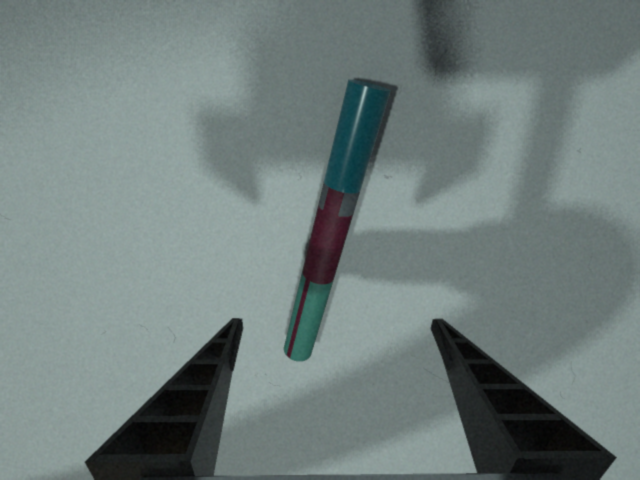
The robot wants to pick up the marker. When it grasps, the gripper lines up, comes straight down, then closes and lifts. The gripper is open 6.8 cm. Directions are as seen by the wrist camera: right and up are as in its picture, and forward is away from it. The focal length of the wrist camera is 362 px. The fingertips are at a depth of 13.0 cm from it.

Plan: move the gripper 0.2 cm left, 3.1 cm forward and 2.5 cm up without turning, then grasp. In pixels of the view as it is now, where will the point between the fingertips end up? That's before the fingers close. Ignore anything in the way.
(330, 250)

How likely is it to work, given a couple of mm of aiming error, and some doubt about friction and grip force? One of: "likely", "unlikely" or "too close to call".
unlikely

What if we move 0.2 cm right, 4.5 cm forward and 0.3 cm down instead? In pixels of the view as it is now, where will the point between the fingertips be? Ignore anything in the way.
(337, 308)

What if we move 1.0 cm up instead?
(337, 296)

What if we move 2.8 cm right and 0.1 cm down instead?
(415, 325)

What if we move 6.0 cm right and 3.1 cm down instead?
(502, 408)

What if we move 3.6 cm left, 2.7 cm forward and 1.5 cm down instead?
(252, 344)

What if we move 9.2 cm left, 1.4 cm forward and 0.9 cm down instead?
(106, 337)

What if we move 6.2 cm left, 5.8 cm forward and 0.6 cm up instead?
(213, 287)
